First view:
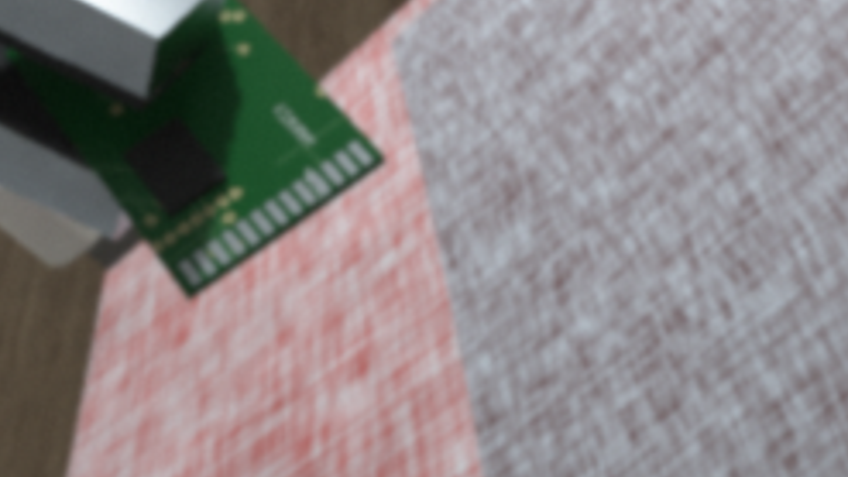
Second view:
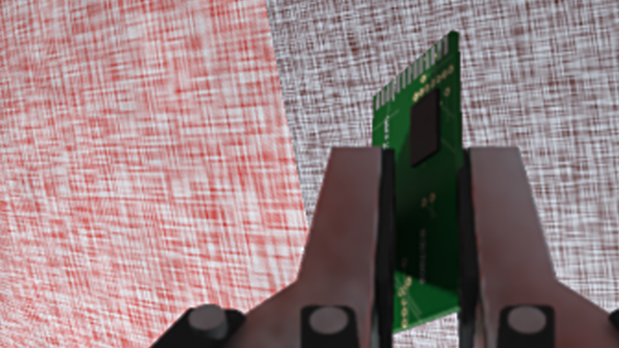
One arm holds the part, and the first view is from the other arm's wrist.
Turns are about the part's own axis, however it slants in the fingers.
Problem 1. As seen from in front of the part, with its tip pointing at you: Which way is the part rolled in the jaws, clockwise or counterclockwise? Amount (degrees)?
counterclockwise, 31.6°
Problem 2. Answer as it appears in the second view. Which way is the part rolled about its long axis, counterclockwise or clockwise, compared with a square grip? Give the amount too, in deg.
clockwise, 31.6°
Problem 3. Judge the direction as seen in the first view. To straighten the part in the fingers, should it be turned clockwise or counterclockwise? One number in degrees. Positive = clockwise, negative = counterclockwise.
31.6
